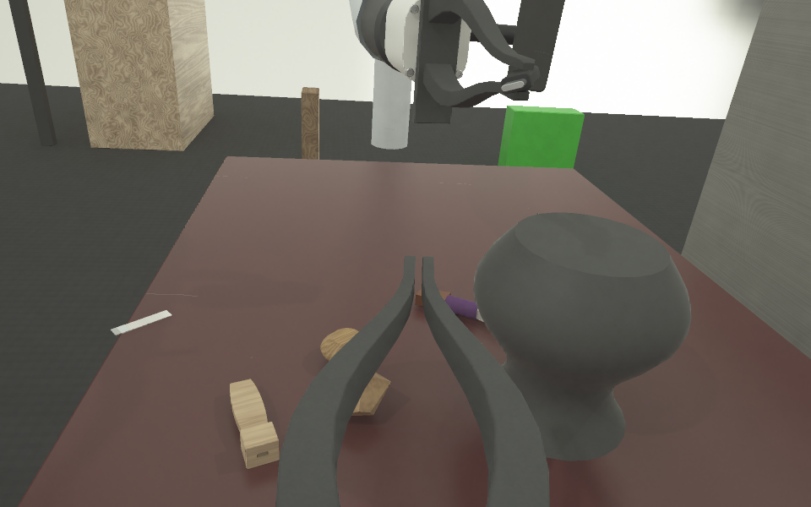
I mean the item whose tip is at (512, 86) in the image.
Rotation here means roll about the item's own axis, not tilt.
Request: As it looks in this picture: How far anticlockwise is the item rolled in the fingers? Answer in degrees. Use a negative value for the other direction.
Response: +20.3
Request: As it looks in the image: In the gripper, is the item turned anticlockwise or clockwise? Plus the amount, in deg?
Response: 20.3° anticlockwise
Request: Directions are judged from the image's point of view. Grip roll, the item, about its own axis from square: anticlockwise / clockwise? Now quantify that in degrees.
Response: 20.3° anticlockwise
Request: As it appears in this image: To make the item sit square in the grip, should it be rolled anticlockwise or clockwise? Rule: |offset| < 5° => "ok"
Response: Clockwise
